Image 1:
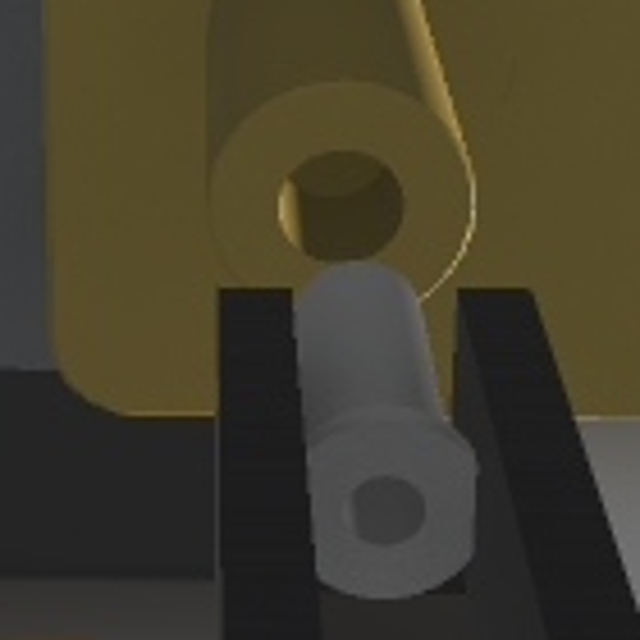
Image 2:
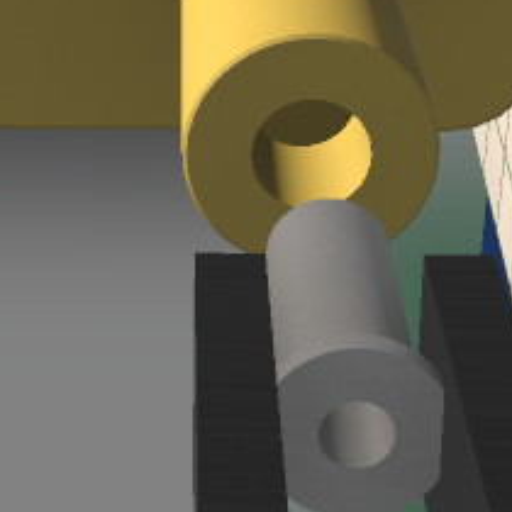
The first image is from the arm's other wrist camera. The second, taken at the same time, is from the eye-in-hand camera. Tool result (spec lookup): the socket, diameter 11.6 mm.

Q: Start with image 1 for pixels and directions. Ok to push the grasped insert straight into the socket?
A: Yes. It's lined up and straight, so push it straight in.
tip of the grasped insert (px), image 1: (357, 318)
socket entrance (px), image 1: (341, 207)
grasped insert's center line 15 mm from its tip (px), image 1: (371, 416)
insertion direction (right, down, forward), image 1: [0.01, -0.31, 0.95]
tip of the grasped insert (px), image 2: (327, 253)
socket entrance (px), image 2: (311, 154)
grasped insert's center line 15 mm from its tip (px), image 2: (342, 346)
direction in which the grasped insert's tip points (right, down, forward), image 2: [0.00, -0.31, 0.95]
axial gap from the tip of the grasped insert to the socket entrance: 20 mm
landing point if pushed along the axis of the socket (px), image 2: (311, 152)
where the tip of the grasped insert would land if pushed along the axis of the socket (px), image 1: (341, 209)
